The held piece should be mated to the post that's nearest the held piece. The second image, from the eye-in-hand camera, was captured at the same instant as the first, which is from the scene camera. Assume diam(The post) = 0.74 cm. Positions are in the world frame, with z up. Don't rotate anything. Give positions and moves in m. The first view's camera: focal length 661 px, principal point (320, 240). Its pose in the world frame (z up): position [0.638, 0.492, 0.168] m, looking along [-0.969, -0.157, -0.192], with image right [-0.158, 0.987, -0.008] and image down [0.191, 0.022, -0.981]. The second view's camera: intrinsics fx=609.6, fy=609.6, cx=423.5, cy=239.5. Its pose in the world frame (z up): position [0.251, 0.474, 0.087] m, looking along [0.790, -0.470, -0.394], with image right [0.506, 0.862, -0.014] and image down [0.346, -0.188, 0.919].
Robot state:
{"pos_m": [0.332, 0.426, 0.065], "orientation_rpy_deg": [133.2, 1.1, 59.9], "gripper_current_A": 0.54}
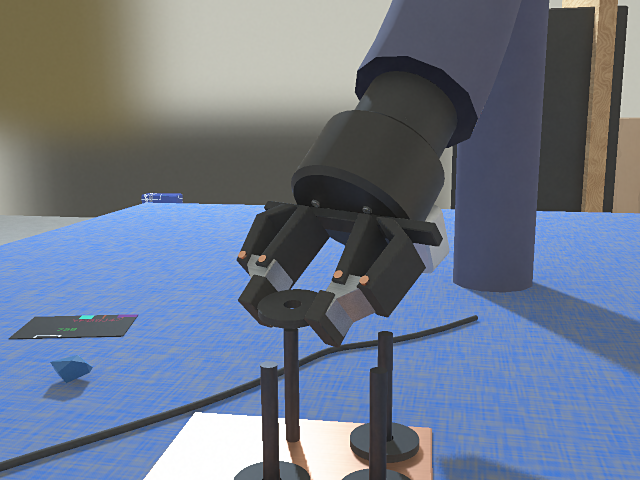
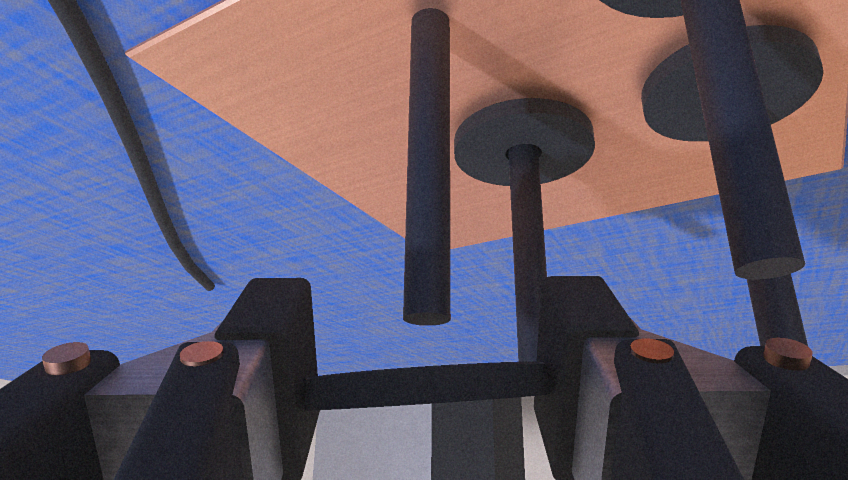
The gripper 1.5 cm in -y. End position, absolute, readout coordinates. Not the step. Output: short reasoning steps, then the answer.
Now at [0.332, 0.426, 0.065]
Move by [0.000, -0.015, 0.000]
x: 0.332 + 0.000 = 0.332
y: 0.426 - 0.015 = 0.411
z: 0.065 + 0.000 = 0.065
Final answer: [0.332, 0.411, 0.065]
